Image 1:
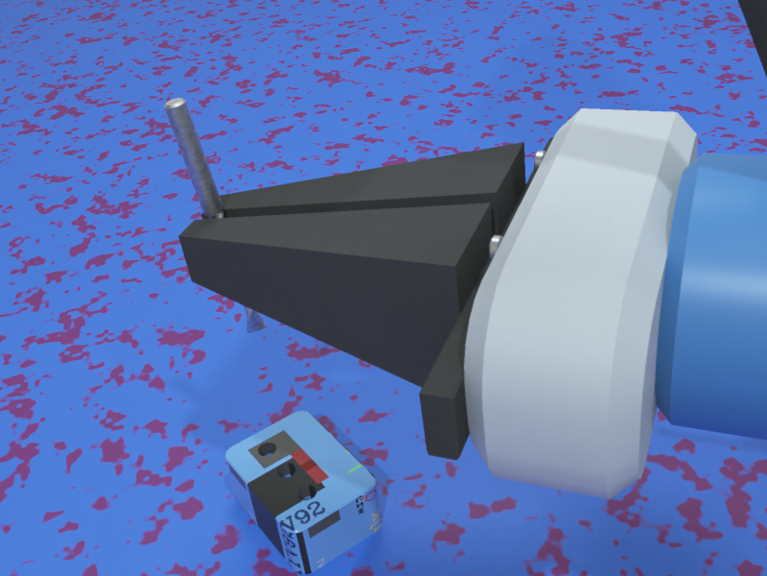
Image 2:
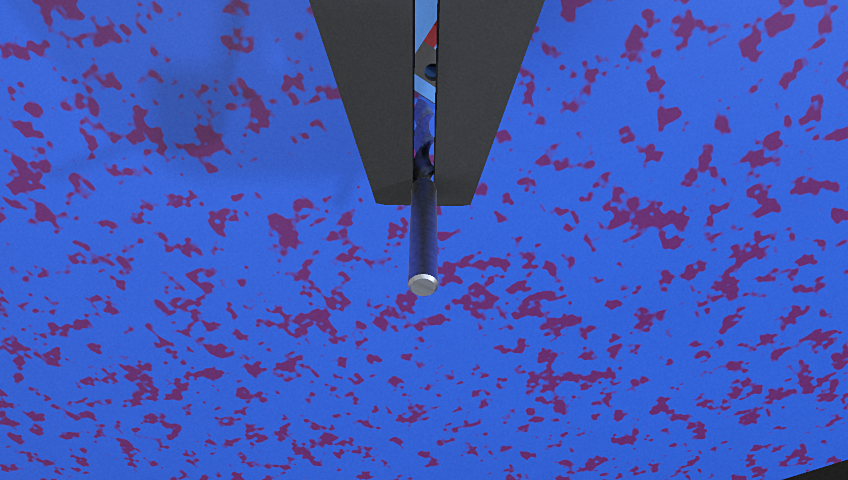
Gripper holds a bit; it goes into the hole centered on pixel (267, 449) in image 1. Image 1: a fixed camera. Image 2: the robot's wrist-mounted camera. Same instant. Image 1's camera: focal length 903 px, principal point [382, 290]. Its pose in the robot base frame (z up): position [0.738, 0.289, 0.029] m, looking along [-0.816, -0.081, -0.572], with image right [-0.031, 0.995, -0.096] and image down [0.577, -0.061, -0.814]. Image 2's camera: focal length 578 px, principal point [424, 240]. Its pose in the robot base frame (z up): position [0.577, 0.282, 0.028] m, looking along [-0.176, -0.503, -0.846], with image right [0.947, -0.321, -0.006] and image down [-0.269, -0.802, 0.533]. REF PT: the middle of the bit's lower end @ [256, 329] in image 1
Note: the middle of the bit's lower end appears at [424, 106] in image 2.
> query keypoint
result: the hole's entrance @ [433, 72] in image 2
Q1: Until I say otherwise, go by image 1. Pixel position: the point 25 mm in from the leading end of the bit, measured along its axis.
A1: [225, 243]

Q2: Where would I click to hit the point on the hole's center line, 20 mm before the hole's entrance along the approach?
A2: [254, 394]

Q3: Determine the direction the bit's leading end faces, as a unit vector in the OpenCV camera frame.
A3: [0.22, 0.82, 0.53]

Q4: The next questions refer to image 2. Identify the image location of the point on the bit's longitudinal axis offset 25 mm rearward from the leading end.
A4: [423, 163]

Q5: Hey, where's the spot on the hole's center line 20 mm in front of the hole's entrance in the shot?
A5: [433, 93]

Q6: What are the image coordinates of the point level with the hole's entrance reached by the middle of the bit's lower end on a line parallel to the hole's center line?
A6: [425, 60]

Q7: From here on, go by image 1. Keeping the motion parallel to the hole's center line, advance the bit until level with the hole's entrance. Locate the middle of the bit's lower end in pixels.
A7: [282, 445]

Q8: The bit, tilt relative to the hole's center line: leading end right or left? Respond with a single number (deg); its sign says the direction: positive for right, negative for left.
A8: 6

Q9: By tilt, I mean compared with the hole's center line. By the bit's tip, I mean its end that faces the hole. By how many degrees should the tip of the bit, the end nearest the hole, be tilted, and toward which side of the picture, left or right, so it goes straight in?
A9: 6° to the left

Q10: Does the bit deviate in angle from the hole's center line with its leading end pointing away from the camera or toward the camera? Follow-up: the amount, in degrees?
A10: toward, 4 degrees

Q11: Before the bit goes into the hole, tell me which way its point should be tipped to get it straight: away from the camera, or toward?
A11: Away
